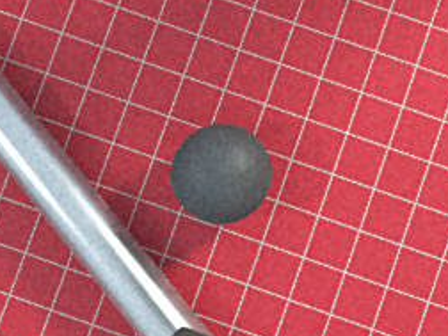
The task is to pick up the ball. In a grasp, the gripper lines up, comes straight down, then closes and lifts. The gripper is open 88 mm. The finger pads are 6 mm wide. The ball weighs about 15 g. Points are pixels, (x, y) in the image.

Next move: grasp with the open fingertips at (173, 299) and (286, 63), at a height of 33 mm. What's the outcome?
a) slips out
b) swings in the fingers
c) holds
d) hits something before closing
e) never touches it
a
